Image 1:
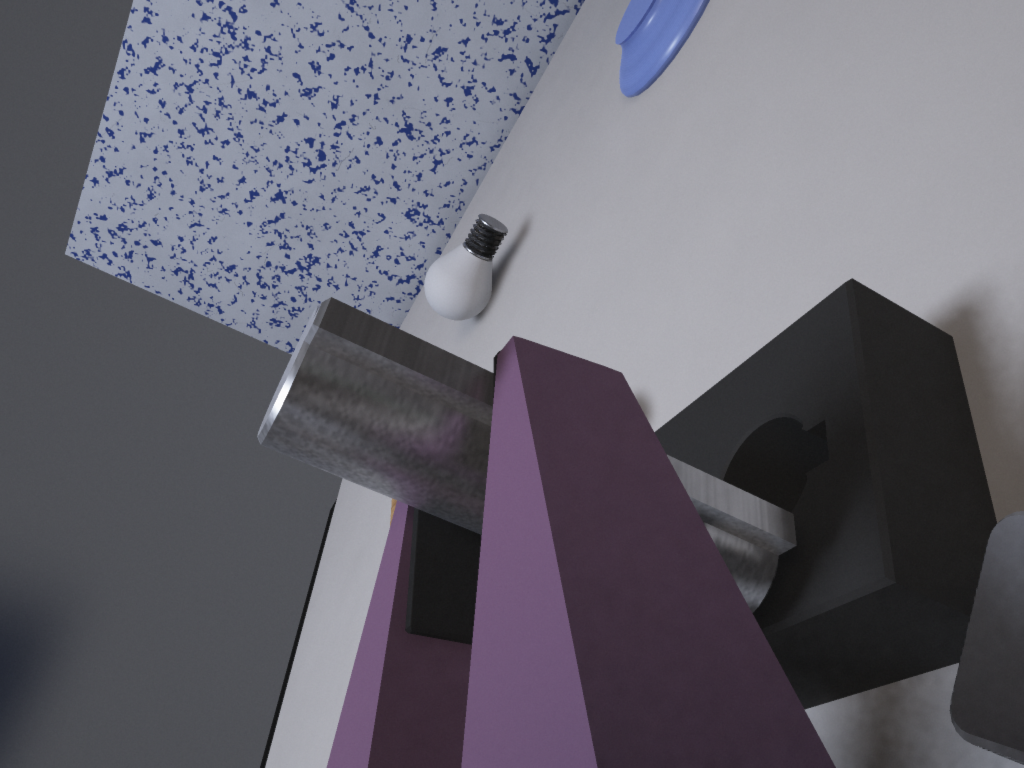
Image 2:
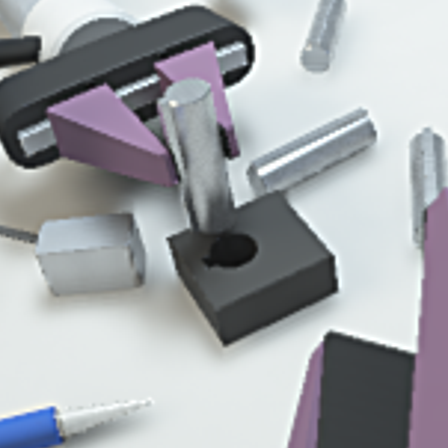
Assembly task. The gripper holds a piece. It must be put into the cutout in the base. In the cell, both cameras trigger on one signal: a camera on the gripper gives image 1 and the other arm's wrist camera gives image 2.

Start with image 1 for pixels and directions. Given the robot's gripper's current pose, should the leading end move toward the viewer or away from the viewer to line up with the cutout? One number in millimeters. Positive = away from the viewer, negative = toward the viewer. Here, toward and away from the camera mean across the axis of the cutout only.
+9.5

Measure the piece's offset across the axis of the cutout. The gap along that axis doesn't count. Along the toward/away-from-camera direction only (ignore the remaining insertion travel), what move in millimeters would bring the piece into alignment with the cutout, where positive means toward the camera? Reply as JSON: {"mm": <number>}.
{"mm": -9.5}

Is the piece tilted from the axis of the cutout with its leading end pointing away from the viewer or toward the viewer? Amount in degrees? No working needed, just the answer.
0°

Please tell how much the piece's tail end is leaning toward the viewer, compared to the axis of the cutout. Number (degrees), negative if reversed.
0

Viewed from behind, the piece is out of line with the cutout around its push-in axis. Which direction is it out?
Counterclockwise

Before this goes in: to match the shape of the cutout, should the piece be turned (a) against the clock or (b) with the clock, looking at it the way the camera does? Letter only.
b
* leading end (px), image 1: [737, 567]
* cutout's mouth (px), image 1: [760, 477]
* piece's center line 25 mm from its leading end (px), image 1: [570, 494]
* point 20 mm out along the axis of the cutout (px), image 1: [642, 421]
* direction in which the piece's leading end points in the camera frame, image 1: [0.87, 0.41, 0.27]
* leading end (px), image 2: [216, 220]
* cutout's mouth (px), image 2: [233, 250]
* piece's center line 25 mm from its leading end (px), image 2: [204, 170]
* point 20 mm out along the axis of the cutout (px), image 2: [224, 211]
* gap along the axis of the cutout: 4.0 mm
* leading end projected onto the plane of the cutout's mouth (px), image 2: [217, 227]
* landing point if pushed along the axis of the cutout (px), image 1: [762, 577]
